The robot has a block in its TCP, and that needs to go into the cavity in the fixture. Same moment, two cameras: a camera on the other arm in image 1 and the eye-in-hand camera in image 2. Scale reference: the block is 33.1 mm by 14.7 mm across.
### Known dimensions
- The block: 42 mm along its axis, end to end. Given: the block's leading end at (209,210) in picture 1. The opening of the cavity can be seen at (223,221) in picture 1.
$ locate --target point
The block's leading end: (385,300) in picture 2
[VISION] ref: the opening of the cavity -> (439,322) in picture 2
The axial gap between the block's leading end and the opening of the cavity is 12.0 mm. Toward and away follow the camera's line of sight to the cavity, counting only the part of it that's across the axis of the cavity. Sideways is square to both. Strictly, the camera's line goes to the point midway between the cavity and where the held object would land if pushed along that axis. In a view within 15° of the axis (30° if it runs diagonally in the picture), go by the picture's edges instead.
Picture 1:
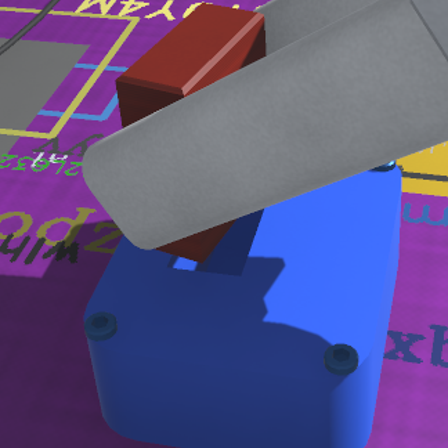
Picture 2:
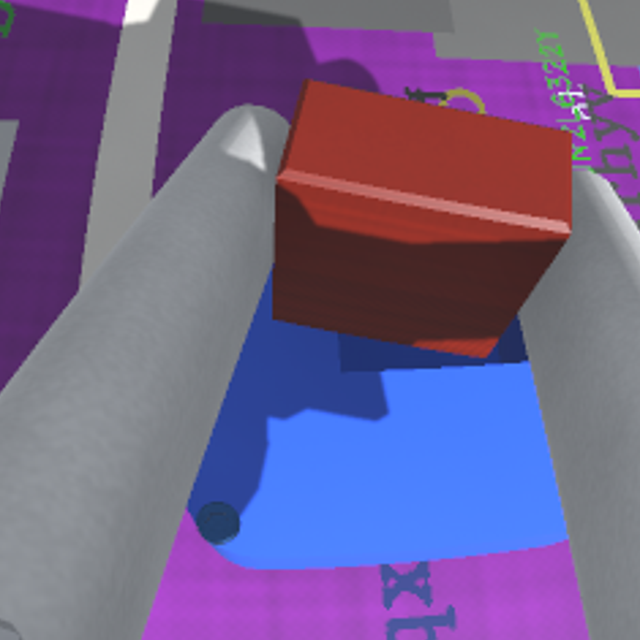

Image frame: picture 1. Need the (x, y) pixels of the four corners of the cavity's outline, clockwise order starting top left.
(208,173), (274,179), (240,276), (166,267)

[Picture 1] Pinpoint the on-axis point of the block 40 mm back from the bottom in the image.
(193,49)

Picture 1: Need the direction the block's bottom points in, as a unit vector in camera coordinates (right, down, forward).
[0.06, 0.83, 0.56]

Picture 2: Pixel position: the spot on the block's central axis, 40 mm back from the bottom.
(431,157)

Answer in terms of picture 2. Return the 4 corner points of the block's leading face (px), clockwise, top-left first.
(295,245), (485,281), (479,354), (278,317)

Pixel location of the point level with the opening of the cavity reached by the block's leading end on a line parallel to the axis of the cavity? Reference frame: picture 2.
(376,328)

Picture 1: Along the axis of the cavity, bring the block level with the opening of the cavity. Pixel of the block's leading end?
(213,252)

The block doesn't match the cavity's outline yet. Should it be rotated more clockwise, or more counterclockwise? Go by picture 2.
It should be rotated more counterclockwise.

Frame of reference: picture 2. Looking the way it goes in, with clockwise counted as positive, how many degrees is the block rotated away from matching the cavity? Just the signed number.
+13.3

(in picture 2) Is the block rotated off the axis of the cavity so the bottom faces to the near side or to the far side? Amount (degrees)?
near side, 0.3°

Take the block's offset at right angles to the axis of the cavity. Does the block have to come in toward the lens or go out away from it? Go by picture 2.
out

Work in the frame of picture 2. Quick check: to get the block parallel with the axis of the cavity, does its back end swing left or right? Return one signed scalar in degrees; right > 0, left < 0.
+0.1

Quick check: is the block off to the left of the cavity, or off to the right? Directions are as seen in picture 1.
It's off to the left.

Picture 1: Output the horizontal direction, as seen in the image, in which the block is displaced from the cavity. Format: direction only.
left
